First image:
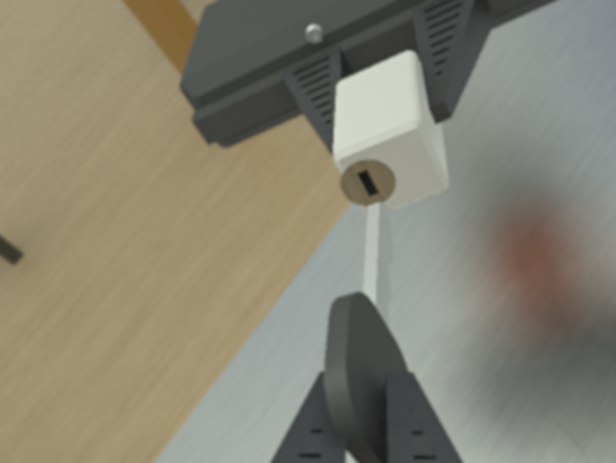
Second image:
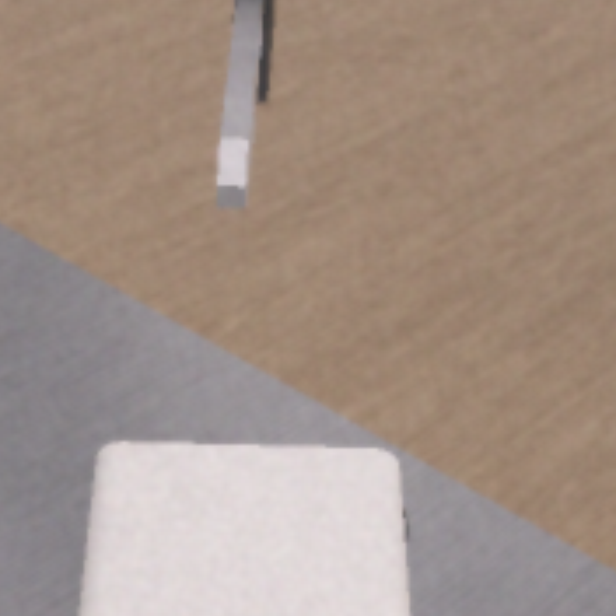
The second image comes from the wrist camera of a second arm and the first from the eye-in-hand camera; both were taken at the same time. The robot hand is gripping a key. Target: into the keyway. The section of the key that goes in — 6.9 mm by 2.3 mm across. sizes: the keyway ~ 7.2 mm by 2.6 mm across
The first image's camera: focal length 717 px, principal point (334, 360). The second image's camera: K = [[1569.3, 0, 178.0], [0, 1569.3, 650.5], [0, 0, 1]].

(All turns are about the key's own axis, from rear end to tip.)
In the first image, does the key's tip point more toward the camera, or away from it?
away
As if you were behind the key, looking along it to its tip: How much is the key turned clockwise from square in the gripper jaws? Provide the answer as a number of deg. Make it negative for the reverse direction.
-25
